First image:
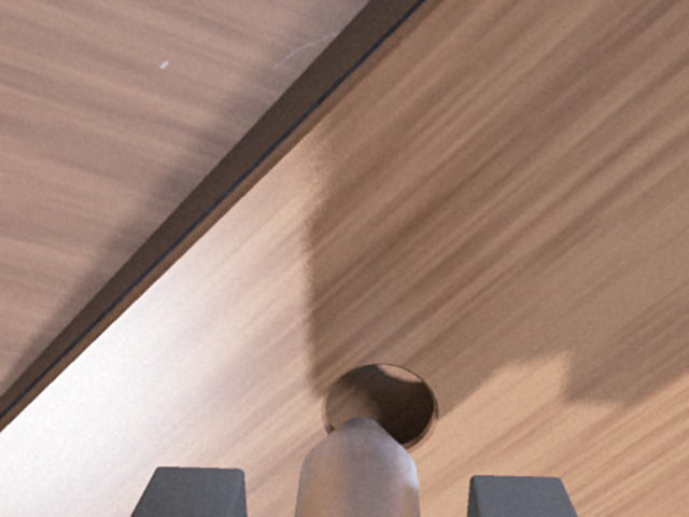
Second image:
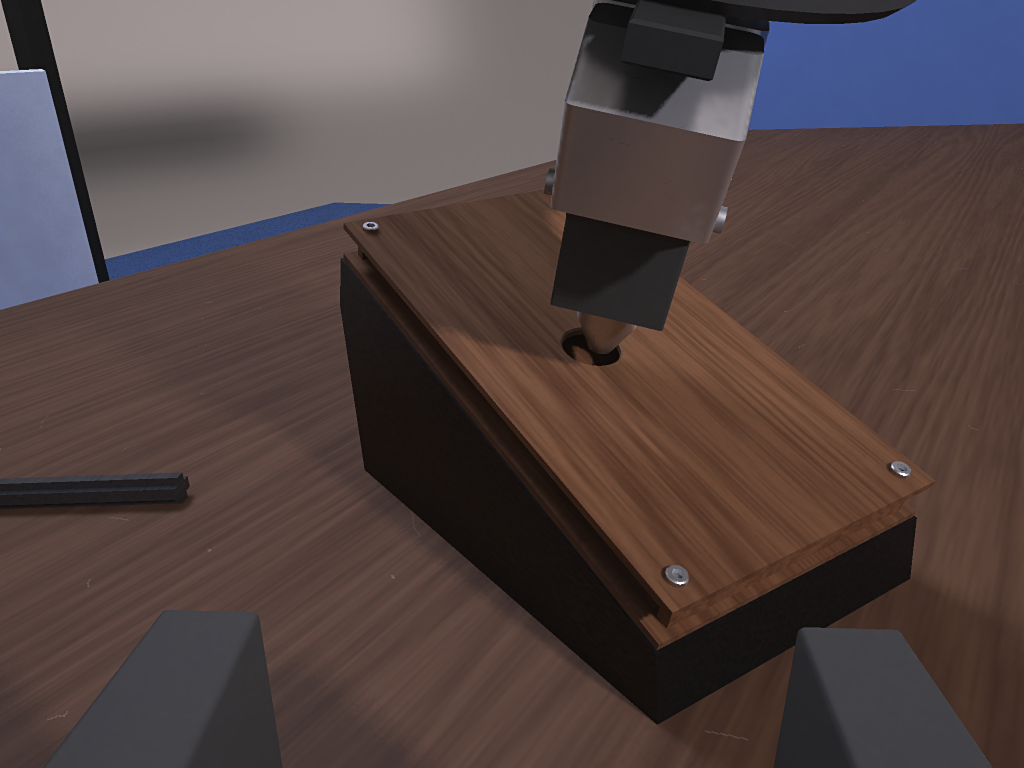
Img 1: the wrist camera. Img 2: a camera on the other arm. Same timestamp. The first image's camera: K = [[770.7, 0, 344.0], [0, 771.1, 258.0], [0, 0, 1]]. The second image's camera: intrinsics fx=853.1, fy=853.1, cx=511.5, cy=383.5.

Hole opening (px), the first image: (379, 413)
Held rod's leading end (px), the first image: (360, 435)
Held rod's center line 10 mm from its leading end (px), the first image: (358, 488)
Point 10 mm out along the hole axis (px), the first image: (379, 464)
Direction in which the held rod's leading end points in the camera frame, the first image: [0.04, -0.42, 0.91]
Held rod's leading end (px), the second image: (600, 346)
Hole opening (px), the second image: (591, 345)
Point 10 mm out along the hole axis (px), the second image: (600, 311)
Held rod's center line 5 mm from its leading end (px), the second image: (604, 329)
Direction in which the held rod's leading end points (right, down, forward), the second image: [-0.13, 0.77, 0.63]
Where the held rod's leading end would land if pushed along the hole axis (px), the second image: (598, 353)
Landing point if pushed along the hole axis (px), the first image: (360, 425)
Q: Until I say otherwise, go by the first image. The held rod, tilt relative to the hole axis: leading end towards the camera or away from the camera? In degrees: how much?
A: 0°
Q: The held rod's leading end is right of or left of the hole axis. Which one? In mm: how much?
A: Left, 2.5 mm
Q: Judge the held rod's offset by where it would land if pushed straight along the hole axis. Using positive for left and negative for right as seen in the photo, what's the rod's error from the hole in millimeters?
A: +2.5 mm
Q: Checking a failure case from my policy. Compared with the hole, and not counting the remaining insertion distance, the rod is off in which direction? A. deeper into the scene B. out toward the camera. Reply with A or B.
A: A
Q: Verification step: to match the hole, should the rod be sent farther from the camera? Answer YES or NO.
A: NO
